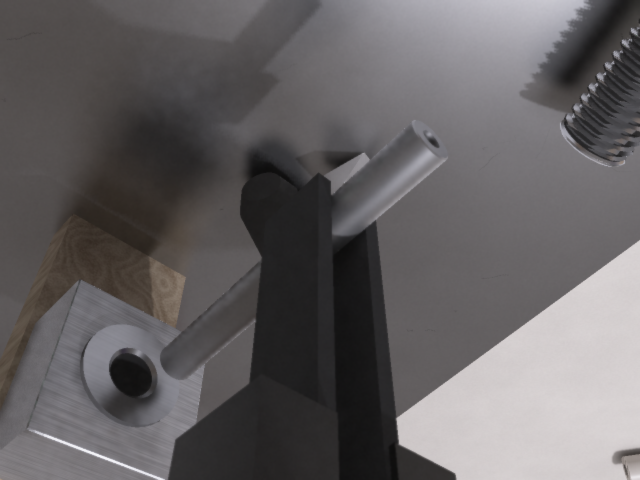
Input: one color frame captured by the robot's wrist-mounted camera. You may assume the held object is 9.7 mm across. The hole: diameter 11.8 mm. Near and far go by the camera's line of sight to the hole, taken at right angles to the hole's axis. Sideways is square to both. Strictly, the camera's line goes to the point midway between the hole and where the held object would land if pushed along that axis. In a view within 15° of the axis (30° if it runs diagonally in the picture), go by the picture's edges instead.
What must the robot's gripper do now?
Swing the held object's rear end 3° down in the image, pivoting on its tip. Shift the held object 4.6 mm up in the image and 6.4 mm toward the camera. Then push it straight in.
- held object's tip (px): (176, 362)
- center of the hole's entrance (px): (133, 372)
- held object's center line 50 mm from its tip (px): (303, 251)
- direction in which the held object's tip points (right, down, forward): [-0.66, 0.57, 0.49]
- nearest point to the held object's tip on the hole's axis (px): (149, 360)
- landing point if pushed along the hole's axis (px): (160, 374)
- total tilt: 3°
